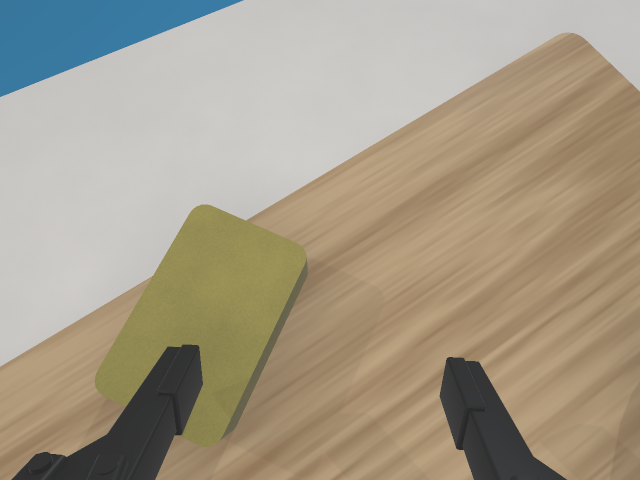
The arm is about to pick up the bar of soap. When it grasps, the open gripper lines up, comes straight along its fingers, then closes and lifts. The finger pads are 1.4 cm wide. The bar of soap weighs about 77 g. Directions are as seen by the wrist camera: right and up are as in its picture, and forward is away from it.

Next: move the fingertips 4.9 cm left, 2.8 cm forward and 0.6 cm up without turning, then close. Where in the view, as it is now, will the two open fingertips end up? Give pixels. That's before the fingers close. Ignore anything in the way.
[100, 328] and [299, 337]

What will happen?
It's held firmly, and lifts cleanly.
